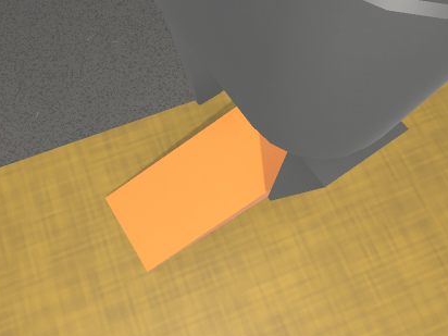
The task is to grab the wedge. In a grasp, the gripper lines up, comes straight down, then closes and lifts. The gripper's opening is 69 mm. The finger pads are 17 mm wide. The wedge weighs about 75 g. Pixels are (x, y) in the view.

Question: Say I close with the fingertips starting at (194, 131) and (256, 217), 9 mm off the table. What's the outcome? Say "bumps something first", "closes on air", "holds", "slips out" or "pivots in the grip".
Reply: holds
